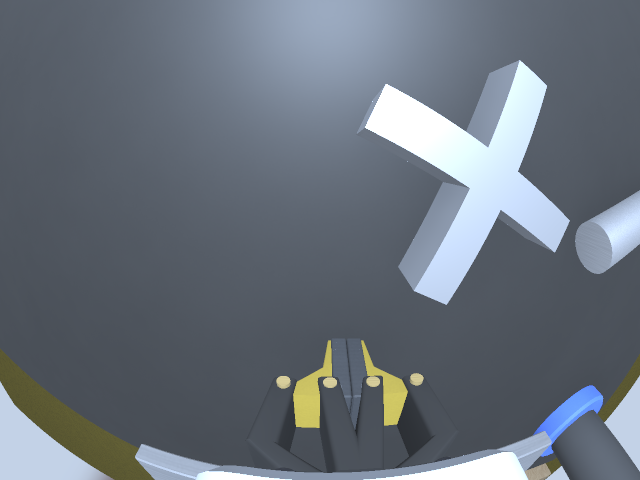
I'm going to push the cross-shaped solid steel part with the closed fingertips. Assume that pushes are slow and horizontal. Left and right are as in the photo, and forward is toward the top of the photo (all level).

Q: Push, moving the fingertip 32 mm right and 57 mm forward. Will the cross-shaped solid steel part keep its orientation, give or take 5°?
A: Yes.
